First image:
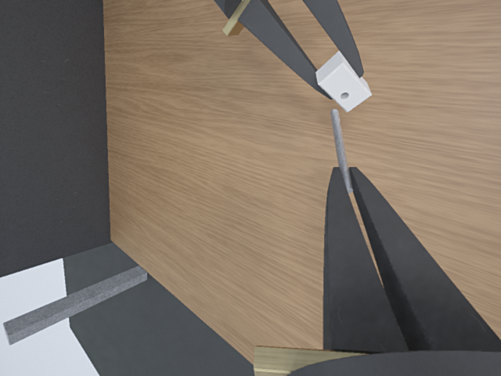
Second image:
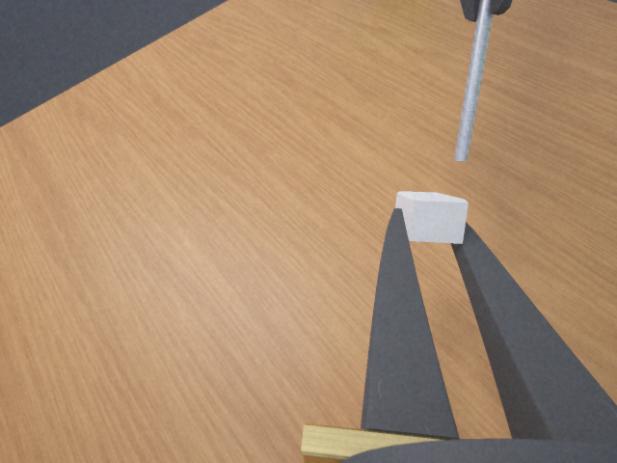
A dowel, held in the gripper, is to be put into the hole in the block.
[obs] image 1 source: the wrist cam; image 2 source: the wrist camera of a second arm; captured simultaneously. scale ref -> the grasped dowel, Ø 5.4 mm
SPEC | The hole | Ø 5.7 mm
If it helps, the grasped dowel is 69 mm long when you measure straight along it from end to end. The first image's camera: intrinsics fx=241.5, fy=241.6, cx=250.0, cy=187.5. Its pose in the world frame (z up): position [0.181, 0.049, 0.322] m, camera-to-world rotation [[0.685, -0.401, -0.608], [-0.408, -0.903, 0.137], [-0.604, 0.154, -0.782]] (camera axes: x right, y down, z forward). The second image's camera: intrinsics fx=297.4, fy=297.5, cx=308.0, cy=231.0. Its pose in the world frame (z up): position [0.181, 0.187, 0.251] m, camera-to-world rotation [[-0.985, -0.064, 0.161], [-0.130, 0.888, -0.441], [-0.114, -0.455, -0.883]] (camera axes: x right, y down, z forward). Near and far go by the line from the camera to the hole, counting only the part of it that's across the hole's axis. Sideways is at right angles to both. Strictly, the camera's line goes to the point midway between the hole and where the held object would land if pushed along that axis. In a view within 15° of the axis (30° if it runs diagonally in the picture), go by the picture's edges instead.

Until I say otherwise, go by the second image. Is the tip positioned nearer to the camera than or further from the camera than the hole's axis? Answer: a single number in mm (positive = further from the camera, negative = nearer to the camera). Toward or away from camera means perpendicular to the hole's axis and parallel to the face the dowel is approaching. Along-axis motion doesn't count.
-1.6

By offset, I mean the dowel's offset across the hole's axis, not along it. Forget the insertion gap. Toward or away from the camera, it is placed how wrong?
Too much toward the camera

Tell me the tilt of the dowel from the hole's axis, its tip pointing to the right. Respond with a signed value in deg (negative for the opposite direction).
-2

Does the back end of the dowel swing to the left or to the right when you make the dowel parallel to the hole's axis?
Left
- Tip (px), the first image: (334, 112)
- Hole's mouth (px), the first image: (344, 96)
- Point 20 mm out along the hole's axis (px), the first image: (349, 113)
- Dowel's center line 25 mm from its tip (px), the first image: (338, 136)
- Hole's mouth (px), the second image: (432, 194)
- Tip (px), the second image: (460, 161)
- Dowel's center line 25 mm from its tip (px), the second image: (471, 98)
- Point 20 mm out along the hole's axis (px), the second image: (438, 148)
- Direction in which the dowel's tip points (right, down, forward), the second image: [-0.05, 0.97, 0.24]
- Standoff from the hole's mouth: 14.7 mm
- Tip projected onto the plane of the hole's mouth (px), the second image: (455, 195)
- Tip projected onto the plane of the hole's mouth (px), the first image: (331, 100)
